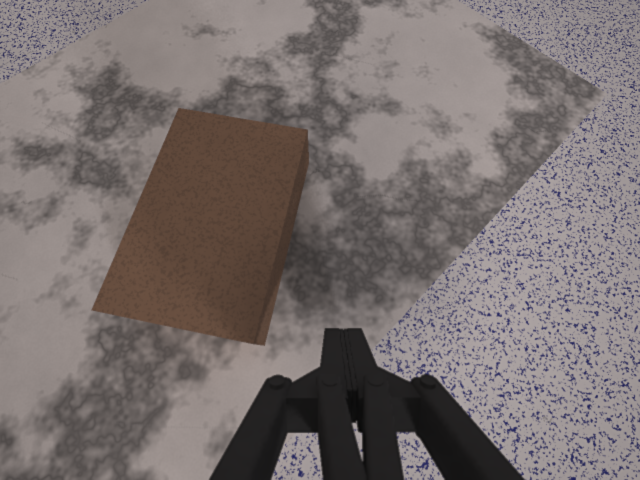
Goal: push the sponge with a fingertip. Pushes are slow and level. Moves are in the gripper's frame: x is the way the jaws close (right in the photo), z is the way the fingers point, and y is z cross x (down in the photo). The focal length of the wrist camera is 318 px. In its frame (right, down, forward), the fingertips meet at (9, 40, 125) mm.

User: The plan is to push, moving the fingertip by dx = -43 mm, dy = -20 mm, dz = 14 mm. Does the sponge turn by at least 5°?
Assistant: Yes.

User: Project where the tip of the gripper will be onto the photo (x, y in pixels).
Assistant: (239, 281)

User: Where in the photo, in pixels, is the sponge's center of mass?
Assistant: (220, 222)
